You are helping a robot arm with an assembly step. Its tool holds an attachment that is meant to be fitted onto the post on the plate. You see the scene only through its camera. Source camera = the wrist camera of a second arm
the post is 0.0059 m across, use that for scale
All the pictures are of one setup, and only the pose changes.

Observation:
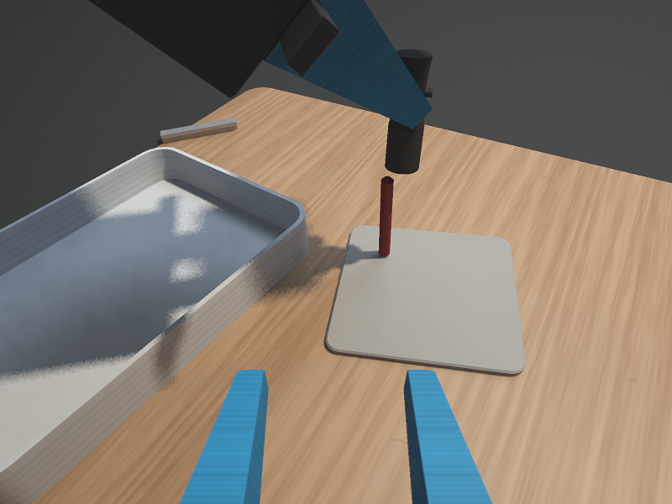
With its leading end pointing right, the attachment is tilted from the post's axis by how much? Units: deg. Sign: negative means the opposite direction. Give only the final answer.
-2
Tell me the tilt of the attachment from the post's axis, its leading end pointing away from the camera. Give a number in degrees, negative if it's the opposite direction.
-8

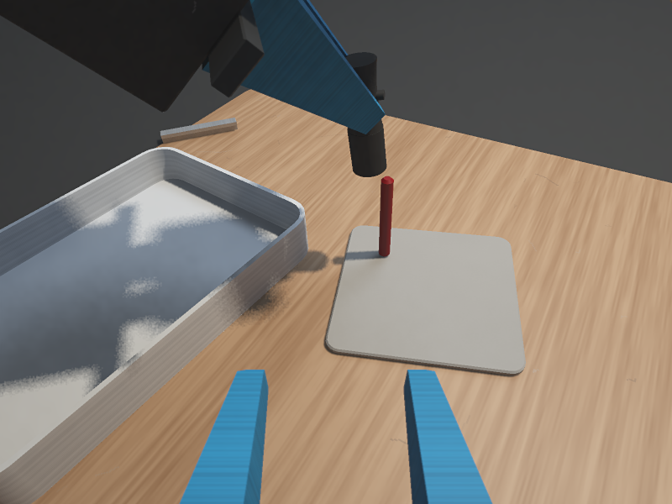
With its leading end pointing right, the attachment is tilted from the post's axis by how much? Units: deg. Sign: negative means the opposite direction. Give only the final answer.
6
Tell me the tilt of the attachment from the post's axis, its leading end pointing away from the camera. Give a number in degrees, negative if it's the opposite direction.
-1

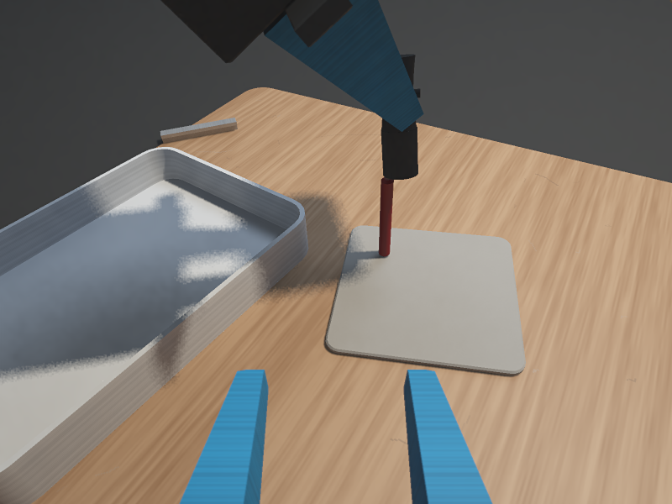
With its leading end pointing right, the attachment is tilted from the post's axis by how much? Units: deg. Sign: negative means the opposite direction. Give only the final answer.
5
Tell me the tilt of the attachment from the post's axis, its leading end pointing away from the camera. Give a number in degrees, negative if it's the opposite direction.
-17

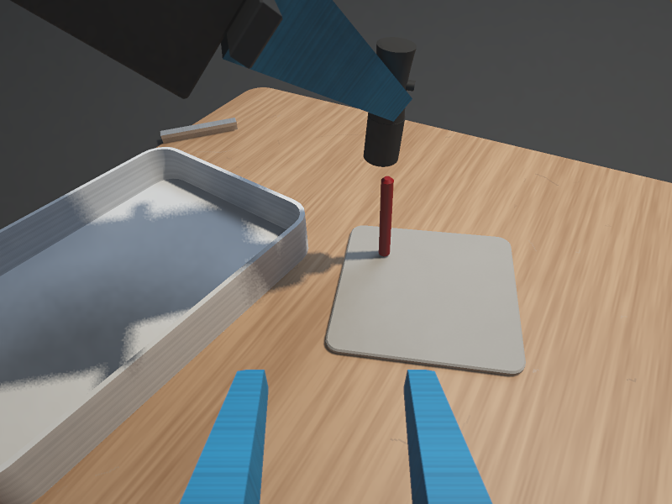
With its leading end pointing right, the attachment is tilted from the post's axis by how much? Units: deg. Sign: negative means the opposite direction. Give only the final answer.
-5
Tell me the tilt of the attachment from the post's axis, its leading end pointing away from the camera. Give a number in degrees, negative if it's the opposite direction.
0

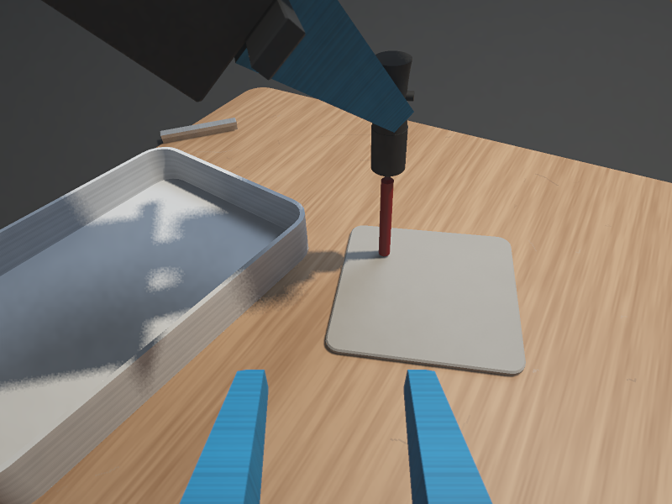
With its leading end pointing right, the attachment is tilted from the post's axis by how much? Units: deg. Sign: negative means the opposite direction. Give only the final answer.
0
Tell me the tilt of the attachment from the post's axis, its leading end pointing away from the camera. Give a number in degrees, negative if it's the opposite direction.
0

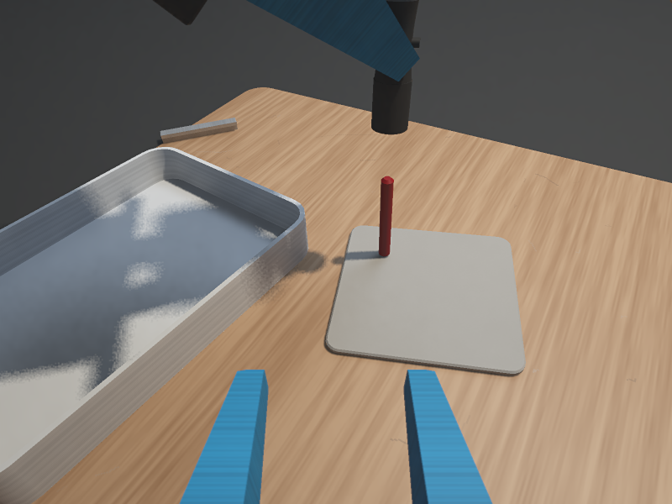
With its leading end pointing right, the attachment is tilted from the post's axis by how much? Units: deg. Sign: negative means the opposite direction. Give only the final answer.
-2
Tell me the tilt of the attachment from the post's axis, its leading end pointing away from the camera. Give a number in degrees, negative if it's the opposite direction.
-7

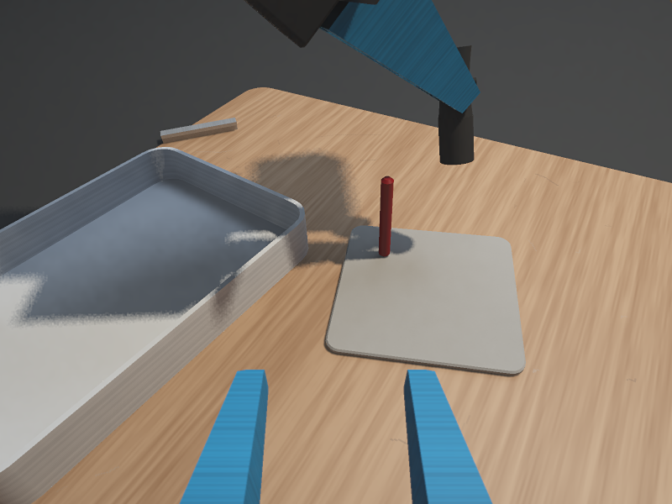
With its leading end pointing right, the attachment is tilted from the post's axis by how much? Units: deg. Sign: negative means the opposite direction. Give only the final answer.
9
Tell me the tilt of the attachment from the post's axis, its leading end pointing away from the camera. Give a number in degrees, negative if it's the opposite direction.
-20

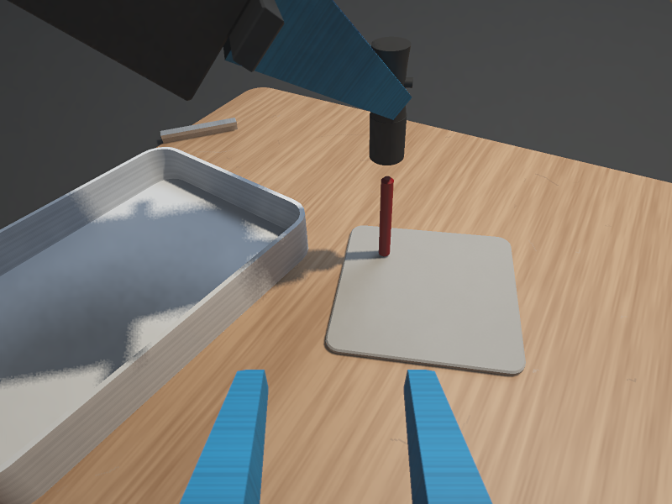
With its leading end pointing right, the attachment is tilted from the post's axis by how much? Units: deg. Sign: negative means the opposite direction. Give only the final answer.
0
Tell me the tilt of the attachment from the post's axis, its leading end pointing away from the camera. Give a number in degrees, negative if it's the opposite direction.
0
